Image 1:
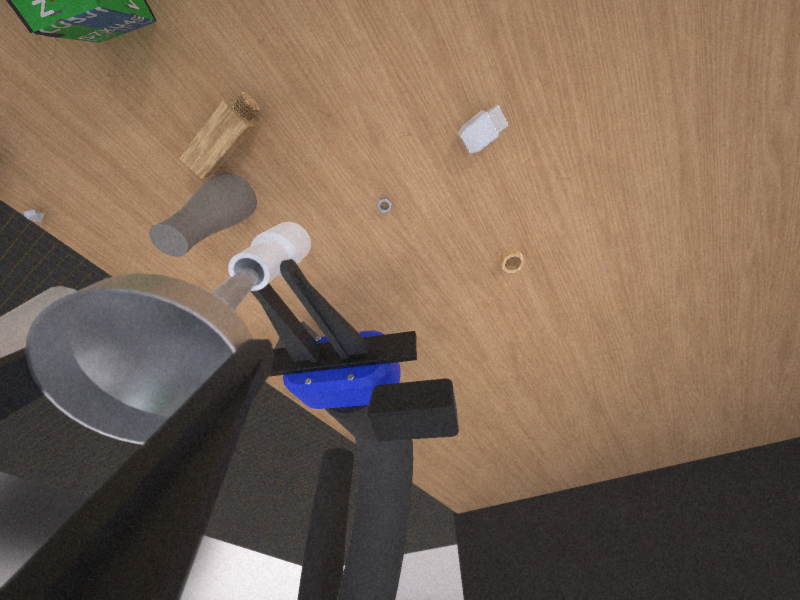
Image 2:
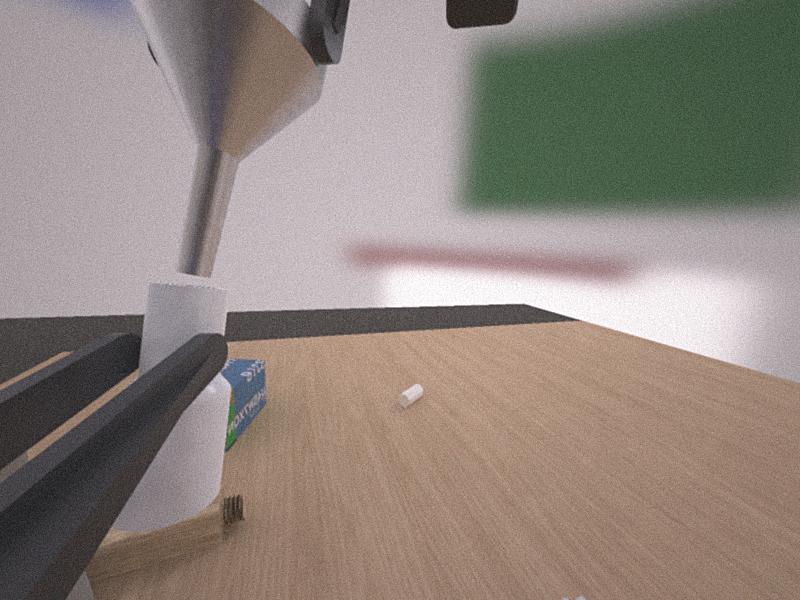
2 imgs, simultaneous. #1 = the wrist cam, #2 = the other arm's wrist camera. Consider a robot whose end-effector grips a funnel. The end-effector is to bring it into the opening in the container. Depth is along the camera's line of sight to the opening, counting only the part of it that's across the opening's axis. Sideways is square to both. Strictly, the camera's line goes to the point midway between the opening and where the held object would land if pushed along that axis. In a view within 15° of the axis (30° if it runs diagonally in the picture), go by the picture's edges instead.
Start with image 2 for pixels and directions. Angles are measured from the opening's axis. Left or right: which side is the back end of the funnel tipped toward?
Right

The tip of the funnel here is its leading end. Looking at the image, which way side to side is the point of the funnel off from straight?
Left

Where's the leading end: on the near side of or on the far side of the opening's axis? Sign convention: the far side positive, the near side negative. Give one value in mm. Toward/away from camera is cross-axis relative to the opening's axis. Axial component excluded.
-1.6

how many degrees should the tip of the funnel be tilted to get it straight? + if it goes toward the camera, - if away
+4°

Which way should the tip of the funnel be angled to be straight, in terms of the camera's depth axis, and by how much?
Toward the camera, 4°
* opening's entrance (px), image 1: [249, 272]
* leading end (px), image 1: [248, 276]
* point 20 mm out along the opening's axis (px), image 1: [228, 287]
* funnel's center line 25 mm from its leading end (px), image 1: [227, 297]
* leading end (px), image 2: [193, 274]
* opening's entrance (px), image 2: [191, 285]
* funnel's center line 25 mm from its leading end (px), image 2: [210, 191]
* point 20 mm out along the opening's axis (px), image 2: [198, 219]
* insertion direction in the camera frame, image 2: [-0.11, 0.99, 0.00]
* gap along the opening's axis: 3.4 mm
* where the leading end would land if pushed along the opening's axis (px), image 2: [191, 285]
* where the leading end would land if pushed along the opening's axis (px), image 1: [251, 274]
